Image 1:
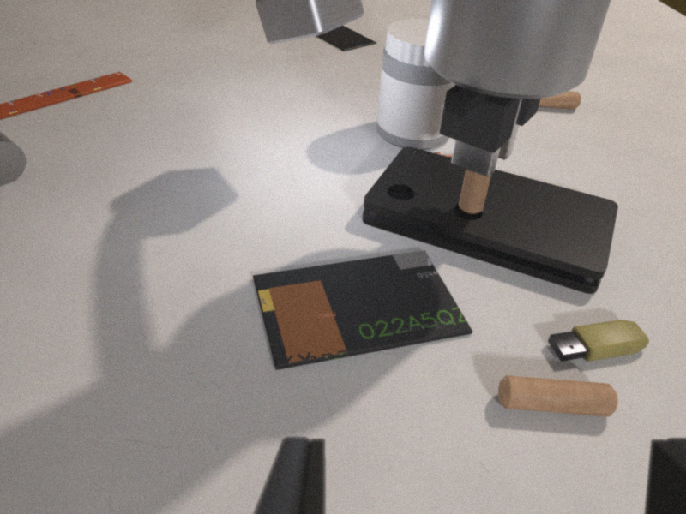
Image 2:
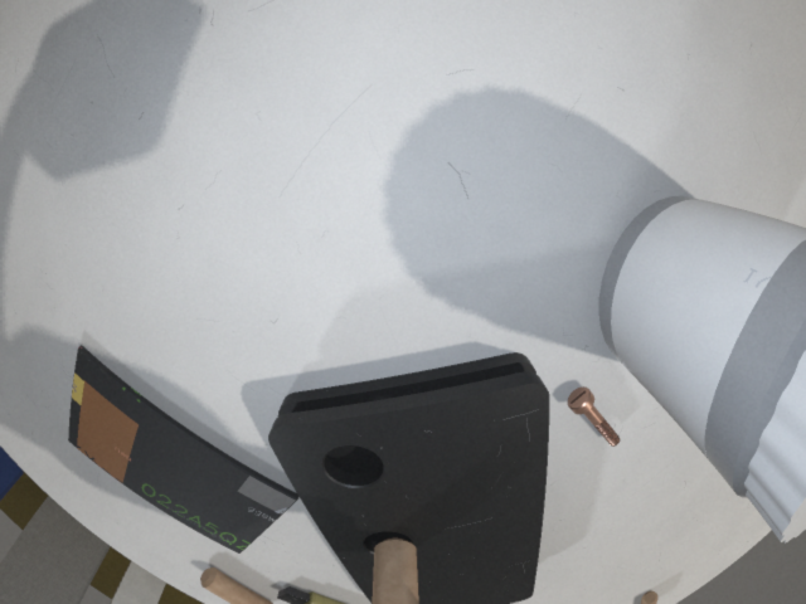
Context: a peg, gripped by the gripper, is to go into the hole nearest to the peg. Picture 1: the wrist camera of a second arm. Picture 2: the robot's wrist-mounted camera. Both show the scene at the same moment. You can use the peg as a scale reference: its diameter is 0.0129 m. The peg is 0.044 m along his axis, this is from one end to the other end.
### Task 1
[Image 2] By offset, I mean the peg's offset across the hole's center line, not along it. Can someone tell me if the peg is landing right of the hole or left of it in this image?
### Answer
It's landing right of it.
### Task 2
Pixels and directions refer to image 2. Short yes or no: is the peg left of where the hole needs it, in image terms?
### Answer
No
